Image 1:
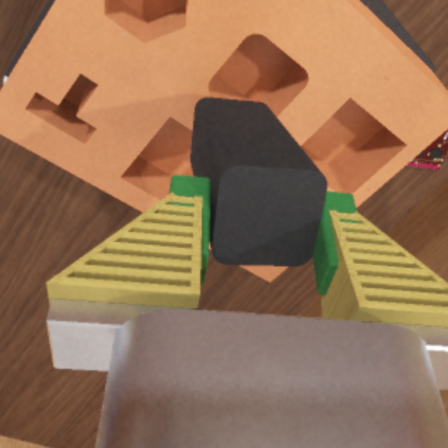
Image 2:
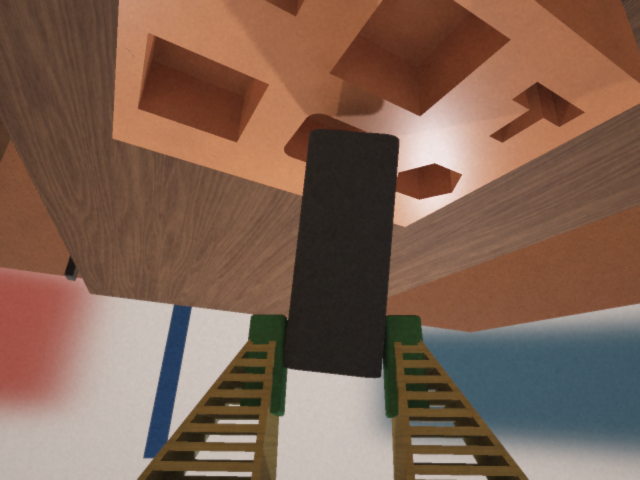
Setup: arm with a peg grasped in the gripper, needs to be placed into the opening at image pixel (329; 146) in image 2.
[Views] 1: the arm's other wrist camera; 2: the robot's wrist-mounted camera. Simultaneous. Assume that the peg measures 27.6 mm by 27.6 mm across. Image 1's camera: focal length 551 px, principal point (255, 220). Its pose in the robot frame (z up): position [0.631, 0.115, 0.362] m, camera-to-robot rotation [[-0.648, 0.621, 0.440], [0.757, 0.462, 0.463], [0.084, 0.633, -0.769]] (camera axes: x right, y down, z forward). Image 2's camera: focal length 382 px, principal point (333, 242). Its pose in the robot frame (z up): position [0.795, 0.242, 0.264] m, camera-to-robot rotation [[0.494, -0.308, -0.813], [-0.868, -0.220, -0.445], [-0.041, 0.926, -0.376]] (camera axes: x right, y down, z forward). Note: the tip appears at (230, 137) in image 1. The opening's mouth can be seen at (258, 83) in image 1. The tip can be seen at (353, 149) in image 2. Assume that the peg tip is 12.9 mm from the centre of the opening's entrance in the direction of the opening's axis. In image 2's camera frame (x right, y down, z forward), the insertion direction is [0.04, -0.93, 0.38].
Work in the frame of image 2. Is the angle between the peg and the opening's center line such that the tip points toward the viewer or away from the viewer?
toward
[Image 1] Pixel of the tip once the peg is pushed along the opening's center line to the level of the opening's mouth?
(228, 119)
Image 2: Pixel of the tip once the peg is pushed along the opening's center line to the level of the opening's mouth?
(354, 118)
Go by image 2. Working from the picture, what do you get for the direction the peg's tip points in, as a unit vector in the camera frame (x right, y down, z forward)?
[0.10, -0.98, 0.14]
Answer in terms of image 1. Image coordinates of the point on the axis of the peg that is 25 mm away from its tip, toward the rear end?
(241, 160)
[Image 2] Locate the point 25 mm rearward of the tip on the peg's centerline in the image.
(346, 224)
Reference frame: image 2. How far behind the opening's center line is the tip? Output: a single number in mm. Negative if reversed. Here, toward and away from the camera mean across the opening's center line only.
-16.4
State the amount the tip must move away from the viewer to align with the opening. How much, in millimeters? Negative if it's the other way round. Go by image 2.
16.4
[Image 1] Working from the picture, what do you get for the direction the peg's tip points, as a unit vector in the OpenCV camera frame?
[-0.19, -0.44, 0.88]
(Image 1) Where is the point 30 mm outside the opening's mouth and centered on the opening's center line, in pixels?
(266, 124)
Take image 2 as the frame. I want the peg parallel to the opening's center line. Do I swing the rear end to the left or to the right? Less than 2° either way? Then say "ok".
right
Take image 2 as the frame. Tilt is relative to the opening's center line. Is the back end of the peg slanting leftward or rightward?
It slants leftward.
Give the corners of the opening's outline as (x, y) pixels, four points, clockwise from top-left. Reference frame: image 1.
(254, 27), (314, 77), (262, 132), (202, 89)
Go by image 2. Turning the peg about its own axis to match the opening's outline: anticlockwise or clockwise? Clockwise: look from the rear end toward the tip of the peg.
clockwise
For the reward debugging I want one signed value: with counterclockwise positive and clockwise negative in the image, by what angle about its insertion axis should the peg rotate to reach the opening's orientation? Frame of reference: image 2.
-31.0°
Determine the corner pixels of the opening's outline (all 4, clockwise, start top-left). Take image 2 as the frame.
(312, 109), (384, 139), (343, 175), (279, 153)
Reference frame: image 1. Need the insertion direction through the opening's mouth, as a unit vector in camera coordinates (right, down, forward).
[-0.08, -0.63, 0.77]
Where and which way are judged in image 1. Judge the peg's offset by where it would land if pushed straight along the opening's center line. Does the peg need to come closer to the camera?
Yes.
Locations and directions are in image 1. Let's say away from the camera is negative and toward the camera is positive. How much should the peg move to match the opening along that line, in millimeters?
+13.0 mm
